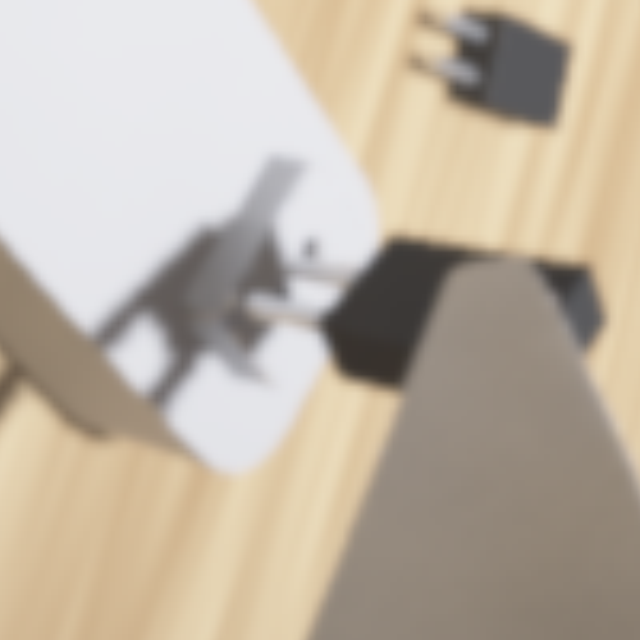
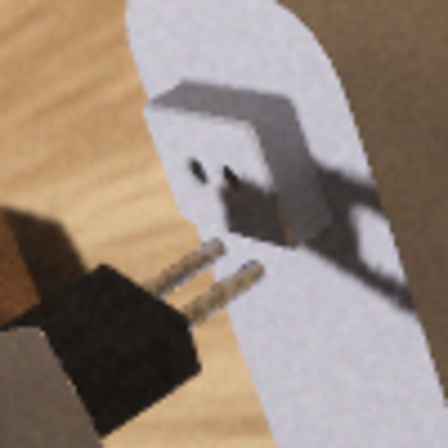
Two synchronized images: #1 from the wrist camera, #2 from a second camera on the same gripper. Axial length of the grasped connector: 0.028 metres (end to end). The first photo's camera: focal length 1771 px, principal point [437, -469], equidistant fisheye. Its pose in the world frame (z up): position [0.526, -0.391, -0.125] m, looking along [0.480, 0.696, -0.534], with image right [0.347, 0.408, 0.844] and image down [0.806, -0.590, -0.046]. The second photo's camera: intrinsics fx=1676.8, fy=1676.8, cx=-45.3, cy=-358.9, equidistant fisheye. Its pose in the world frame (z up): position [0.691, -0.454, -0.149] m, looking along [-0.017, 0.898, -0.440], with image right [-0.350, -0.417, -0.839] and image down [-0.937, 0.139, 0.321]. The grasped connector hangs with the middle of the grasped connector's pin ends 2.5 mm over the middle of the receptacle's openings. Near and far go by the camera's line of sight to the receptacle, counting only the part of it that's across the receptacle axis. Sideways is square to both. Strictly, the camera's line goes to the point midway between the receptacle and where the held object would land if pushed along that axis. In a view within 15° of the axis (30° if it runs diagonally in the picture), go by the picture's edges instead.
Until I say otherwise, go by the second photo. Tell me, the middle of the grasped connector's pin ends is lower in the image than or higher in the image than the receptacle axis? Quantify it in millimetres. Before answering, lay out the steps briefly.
Tip at [239, 257], receptacle at [212, 176]
Gap along the axis ≈ 2.5 mm
Pushed straight in, it lands at [262, 243]
Its miss has a component of 82.3 px toward the bottom of the picture
Scale that way ≈ 11.69 px/mm
Offset = 82.3 / 11.69 = 7.0 mm
=> lower, 7.0 mm
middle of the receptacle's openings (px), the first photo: [298, 276]
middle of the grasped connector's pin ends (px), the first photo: [271, 285]
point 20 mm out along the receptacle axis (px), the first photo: [503, 321]
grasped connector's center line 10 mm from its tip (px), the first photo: [372, 306]
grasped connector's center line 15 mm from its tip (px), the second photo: [95, 353]
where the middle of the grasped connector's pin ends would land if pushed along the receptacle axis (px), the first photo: [247, 279]
